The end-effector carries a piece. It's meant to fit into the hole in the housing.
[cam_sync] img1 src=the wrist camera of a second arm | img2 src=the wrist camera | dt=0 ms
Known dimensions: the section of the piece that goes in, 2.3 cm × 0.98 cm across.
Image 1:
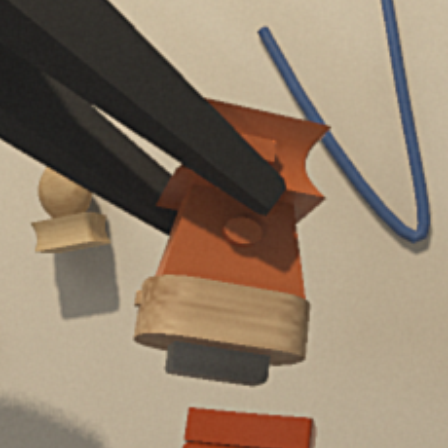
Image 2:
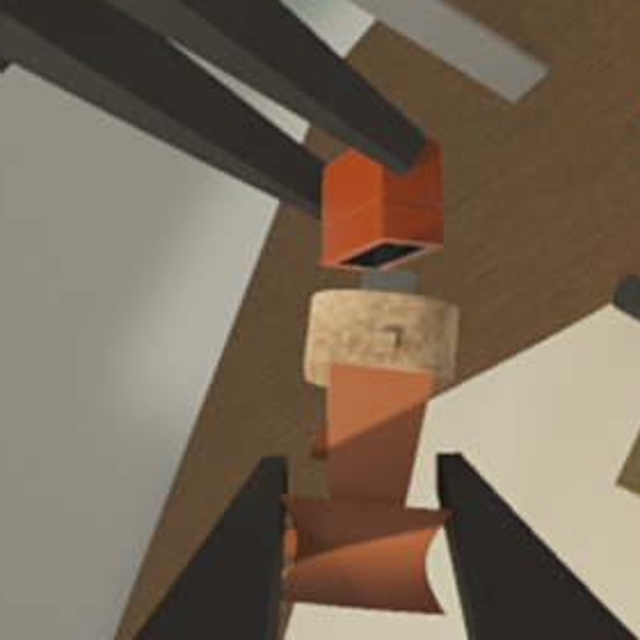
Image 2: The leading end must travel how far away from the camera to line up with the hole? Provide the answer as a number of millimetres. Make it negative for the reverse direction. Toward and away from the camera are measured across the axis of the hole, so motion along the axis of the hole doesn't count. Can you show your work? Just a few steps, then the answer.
Image 2: leading end at (385, 283), hole at (380, 256)
Image 1: leading end at (215, 378), hole at (254, 419)
Let g be the gap along the axis, d the offset away from image 2's camera, and s the offset to the right in image 2
s ≈ 1.1 mm
In image 2 it looks 5.5 mm out along the axis: 0.97 g + 0.23 d = 5.5
In image 1 it looks -10.2 mm across the axis (right is positive): 0.94 d - 0.33 s = -10.2
Solving: g = 8.2 mm, d = -10.5 mm
=> 10.5

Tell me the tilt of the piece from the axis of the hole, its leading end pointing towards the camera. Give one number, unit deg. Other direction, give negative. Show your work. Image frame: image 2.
If it were straight, the piece would be seen about 79° from end-on
It's seen about 76° from end-on
Its rear end leans 79 - 76 = 3° nearer to the camera, so its leading end points further from the camera
=> -3

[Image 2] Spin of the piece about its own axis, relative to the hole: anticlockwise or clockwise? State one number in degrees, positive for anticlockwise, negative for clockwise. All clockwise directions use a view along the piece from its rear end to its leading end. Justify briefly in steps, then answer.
Across its leading end, its midline runs from (362, 280) to (408, 285)
Matched to the hole, that would run from (365, 278) to (405, 287)
So it's rolled about 25° anticlockwise
=> 25

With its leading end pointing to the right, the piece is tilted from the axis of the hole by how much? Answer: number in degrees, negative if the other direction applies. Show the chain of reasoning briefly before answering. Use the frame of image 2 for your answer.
Leading end at (385, 283)
50 mm back along its center line: (361, 529)
If it were straight, that would be at (386, 529)
The difference has a component of 25.1 px to the left
At about 5.21 px/mm, that's 25.1 / 5.21 = 4.8 mm
Its rear end leans asin(4.8 / 50) = 6° that way, so its leading end points to the right
=> 6

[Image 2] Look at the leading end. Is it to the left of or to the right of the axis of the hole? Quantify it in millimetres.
Right, 1.1 mm

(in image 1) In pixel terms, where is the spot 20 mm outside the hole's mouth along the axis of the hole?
(263, 339)

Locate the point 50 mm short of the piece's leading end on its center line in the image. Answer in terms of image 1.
(239, 183)

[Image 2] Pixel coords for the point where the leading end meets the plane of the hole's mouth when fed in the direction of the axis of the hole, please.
(385, 244)

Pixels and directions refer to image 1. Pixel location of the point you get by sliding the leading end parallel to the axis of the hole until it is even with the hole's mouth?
(210, 412)

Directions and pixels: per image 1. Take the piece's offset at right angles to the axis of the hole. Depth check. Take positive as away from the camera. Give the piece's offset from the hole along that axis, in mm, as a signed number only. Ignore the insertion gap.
-2.1

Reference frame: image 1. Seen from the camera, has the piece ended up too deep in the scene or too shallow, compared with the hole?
Too shallow
